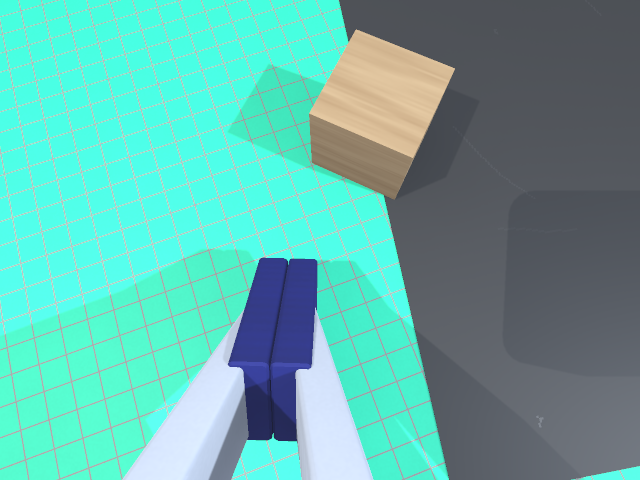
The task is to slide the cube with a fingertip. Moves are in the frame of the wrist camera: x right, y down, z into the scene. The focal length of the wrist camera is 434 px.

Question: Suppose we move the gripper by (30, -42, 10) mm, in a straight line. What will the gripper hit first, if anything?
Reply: The cube

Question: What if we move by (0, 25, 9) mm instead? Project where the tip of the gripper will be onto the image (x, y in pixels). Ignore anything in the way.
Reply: (291, 368)
